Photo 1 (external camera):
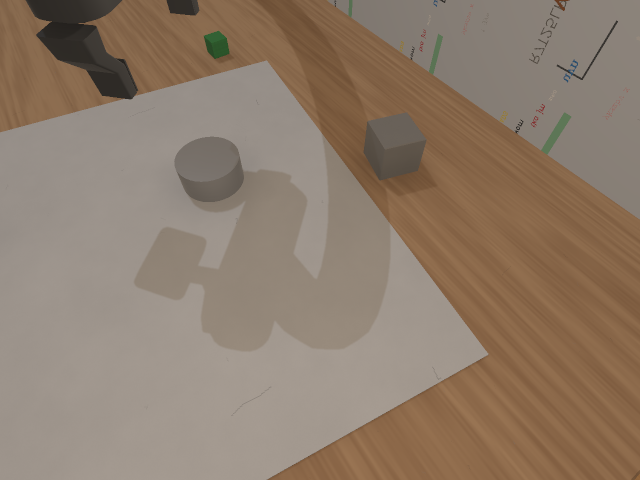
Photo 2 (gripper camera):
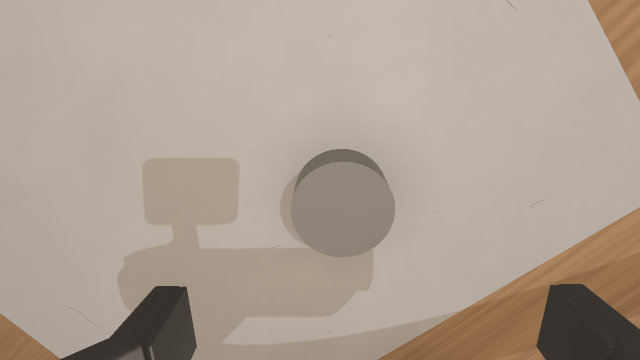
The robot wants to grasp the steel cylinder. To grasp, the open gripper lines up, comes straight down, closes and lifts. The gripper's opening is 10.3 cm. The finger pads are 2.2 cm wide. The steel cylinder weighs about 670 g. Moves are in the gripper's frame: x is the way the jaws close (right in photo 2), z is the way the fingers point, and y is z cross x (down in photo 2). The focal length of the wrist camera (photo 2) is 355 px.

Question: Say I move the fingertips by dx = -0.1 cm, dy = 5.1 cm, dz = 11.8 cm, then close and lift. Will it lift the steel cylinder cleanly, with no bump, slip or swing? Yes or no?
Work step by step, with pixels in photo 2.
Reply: Open fingertips: (266, 255) and (423, 254)
Their height above the table: 1.7 cm
Way in: clear.
The fingers overlap it by 1.2 cm from their tips.
They only catch its edge, so the first finger pushes it aside.
Answer: No

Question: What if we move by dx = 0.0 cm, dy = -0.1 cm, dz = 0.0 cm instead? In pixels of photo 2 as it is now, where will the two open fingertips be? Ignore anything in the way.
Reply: (191, 313) and (543, 312)

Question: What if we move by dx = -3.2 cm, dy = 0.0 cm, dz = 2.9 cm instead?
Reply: (134, 264) and (409, 262)

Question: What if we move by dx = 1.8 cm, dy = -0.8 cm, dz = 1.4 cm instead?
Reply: (257, 266) and (576, 264)

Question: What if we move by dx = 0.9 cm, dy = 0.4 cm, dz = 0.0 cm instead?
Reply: (224, 327) and (572, 327)

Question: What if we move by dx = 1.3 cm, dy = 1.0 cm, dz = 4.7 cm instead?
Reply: (263, 259) and (505, 257)

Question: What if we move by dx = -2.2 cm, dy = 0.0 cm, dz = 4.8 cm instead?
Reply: (182, 238) and (424, 236)
